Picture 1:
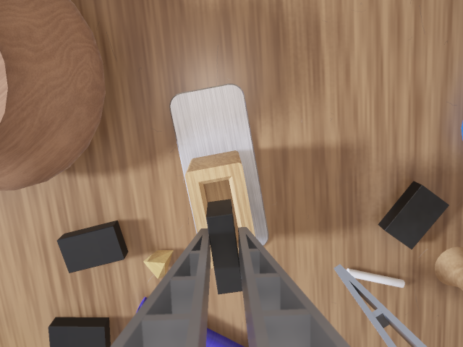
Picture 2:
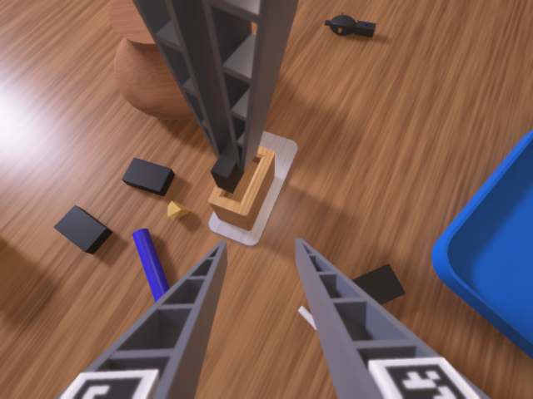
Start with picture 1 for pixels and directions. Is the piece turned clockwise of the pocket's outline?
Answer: Yes.

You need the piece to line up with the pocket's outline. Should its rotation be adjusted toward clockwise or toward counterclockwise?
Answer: It should be adjusted toward counterclockwise.

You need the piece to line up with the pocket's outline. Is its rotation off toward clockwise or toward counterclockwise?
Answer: It's off toward clockwise.

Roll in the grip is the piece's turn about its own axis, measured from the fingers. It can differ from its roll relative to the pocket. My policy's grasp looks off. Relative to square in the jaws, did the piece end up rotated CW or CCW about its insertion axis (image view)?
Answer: CCW

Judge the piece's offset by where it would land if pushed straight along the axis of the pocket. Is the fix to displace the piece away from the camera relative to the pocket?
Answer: No
